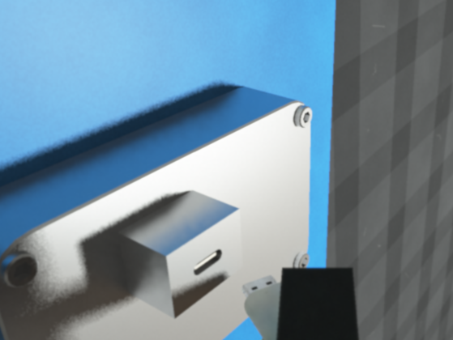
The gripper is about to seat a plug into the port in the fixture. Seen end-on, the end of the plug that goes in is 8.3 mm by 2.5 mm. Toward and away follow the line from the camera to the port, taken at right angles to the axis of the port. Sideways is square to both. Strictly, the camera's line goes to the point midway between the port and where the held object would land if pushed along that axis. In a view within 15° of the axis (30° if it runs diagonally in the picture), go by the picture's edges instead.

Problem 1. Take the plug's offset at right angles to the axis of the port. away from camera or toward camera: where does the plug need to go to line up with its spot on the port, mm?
toward camera, 16.5 mm
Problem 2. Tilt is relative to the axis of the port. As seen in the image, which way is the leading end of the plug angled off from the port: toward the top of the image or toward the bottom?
top
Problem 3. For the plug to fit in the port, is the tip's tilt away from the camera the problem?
Yes
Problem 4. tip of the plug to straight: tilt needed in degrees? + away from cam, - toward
-27°
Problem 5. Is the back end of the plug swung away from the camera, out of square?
No
